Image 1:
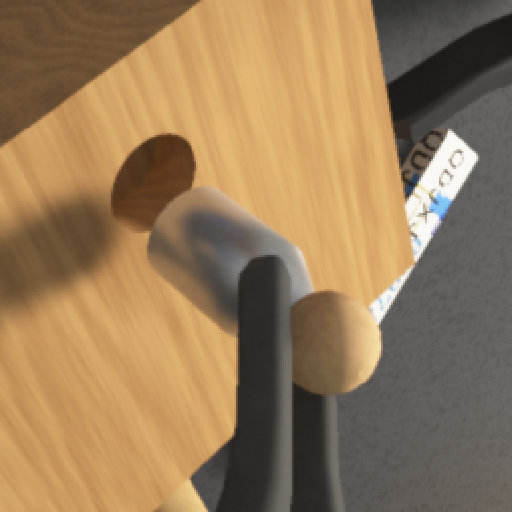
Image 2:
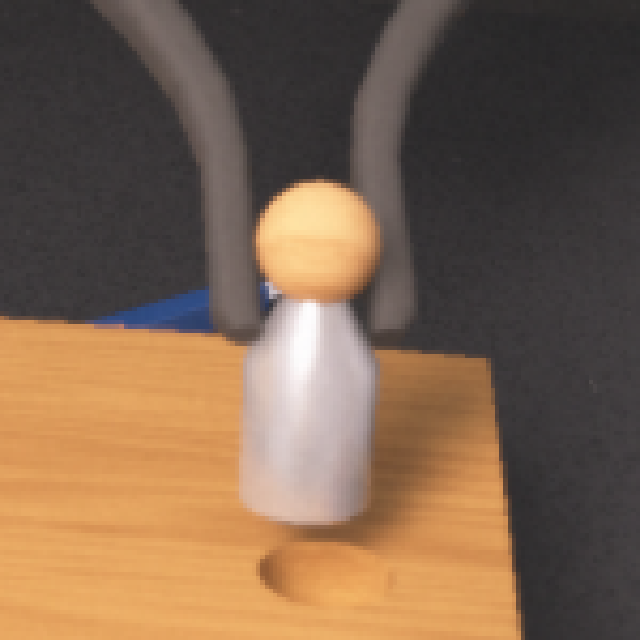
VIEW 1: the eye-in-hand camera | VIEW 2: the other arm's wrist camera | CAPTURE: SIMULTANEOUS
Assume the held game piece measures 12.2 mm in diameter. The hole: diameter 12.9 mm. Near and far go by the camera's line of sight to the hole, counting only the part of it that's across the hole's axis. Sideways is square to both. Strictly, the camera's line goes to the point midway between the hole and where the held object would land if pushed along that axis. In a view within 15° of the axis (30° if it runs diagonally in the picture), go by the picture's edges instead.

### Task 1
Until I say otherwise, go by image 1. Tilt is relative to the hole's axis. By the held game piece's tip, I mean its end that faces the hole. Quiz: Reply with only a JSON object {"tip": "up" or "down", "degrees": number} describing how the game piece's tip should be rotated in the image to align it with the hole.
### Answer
{"tip": "down", "degrees": 3}
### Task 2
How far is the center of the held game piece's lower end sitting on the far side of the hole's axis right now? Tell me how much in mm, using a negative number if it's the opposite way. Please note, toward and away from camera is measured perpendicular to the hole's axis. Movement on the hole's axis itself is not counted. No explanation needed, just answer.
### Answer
1.8
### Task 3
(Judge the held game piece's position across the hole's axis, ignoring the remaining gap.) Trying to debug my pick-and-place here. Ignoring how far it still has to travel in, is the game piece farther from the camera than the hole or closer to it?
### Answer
Farther
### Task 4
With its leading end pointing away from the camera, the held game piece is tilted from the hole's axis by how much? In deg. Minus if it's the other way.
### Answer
0
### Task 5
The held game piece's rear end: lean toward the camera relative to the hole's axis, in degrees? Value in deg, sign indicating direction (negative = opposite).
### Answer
0
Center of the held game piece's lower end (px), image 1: (186, 230)
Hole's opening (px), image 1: (154, 184)
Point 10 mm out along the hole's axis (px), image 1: (209, 219)
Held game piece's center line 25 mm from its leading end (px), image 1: (331, 345)
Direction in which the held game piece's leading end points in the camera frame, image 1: [-0.65, -0.47, 0.60]
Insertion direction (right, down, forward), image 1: [-0.68, -0.42, 0.60]
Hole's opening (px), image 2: (326, 573)
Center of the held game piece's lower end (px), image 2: (303, 500)
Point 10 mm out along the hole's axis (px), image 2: (334, 477)
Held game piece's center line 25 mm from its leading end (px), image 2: (319, 238)
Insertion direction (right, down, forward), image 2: [-0.05, 0.87, 0.49]
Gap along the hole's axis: 6.6 mm
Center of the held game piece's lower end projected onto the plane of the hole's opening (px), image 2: (298, 563)
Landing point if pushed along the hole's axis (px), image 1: (151, 207)
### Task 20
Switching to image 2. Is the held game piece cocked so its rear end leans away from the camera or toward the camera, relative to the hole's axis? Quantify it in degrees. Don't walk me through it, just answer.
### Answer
Away, 3°
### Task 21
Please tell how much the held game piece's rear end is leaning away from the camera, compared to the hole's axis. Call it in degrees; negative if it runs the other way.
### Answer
3
